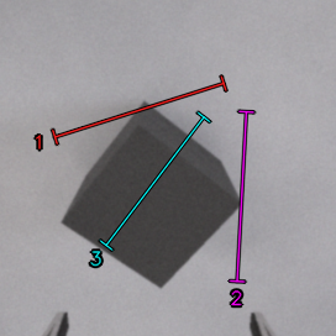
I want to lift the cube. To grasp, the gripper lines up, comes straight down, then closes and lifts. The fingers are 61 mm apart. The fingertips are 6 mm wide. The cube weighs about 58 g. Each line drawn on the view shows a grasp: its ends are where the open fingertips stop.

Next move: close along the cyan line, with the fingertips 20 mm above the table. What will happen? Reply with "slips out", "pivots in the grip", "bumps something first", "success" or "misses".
success
